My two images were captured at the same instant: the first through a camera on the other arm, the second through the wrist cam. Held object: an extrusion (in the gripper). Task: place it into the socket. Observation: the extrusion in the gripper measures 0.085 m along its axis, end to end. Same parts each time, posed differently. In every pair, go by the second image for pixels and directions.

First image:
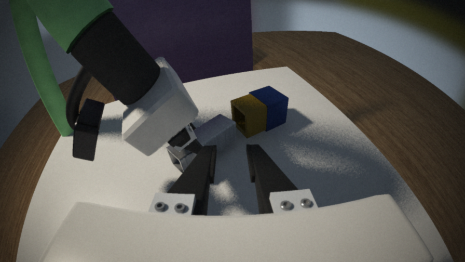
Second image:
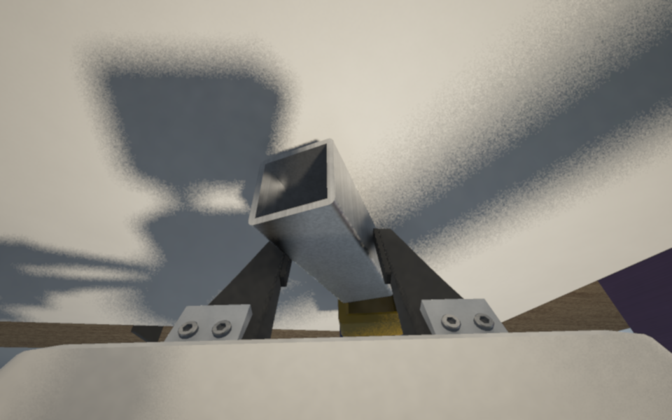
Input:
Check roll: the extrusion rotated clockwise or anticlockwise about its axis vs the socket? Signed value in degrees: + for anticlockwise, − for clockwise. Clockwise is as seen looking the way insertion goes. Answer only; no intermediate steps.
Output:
0

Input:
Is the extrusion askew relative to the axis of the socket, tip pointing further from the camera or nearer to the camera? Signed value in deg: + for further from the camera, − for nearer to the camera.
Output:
5

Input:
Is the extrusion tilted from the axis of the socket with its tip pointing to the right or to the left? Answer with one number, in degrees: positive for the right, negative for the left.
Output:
17
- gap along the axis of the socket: 20 mm

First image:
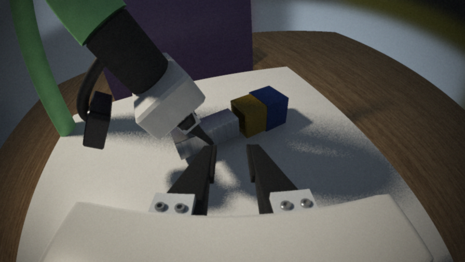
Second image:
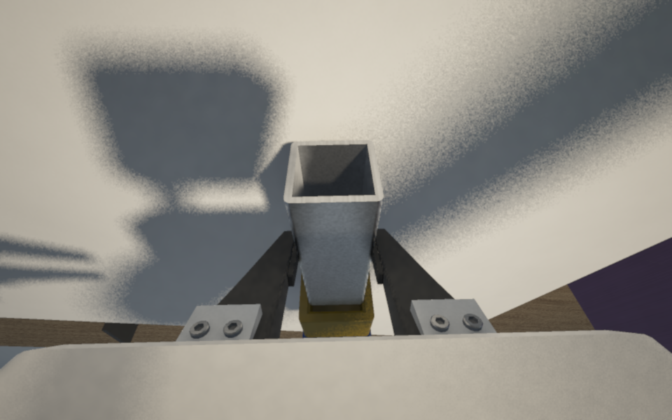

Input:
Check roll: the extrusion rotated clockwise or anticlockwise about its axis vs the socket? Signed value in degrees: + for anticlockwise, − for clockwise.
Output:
0

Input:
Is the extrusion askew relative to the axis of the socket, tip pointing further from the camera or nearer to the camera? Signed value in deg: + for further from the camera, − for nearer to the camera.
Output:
0

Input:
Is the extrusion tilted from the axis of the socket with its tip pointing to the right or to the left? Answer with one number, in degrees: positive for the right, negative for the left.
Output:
0
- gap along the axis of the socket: 8 mm

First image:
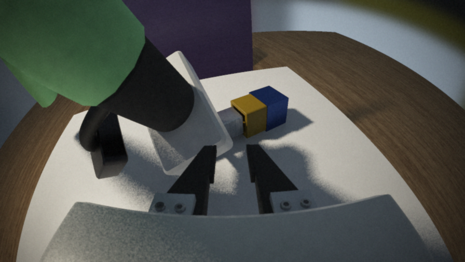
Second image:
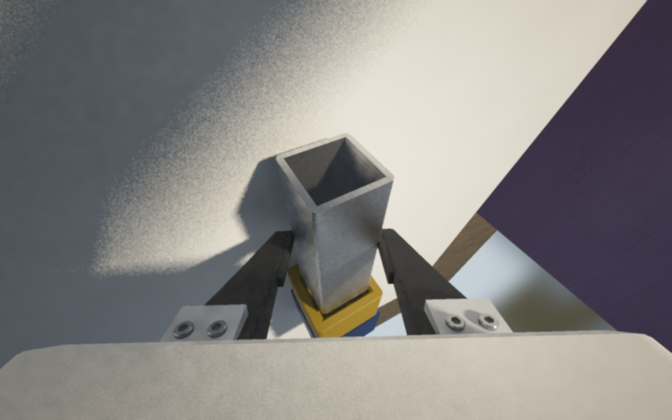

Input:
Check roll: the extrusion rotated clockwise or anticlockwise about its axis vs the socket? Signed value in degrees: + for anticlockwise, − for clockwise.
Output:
0

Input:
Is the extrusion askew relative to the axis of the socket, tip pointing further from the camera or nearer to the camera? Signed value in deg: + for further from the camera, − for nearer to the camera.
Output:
0

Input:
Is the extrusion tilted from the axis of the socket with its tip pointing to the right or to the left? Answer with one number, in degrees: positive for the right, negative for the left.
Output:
0
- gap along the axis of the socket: 2 mm

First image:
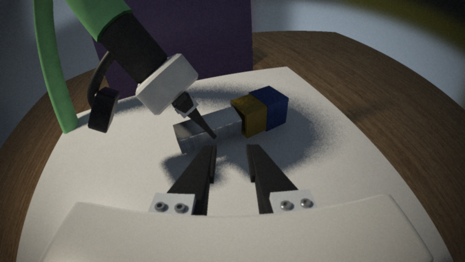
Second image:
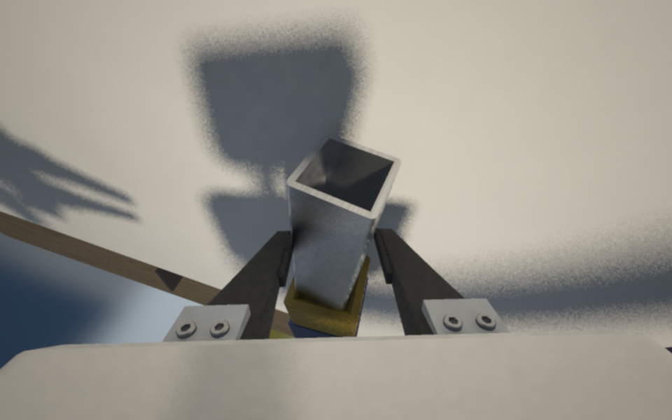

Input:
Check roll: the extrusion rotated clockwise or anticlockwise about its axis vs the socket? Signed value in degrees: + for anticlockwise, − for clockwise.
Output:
-9

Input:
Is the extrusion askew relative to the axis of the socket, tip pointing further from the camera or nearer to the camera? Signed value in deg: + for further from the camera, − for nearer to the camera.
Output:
2

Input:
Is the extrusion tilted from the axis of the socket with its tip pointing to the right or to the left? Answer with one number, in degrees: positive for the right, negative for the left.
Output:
-6
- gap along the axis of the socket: 3 mm

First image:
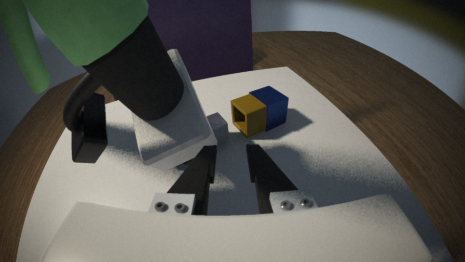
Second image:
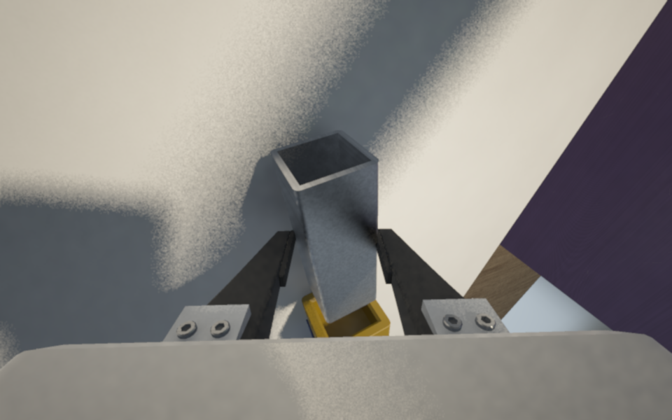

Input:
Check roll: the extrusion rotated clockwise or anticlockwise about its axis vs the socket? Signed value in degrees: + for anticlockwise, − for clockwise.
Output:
0

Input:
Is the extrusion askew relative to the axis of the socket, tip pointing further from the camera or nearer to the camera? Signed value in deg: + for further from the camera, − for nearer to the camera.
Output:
0

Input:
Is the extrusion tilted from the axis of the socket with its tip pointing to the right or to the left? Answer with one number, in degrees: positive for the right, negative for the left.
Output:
0
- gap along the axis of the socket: 24 mm

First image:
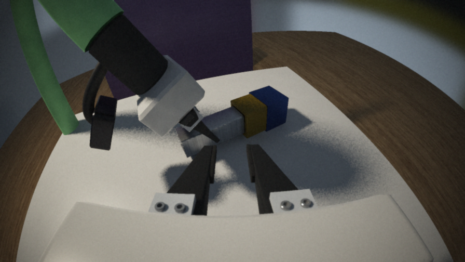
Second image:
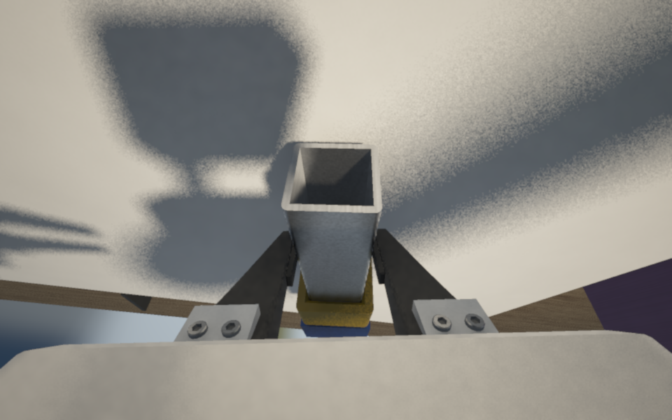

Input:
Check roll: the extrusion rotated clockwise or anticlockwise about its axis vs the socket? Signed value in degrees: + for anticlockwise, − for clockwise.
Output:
0

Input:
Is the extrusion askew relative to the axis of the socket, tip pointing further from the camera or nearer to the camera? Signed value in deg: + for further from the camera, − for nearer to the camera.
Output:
0

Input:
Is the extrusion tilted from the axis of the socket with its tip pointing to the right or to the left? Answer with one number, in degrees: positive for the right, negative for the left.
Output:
0
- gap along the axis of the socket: 0 mm
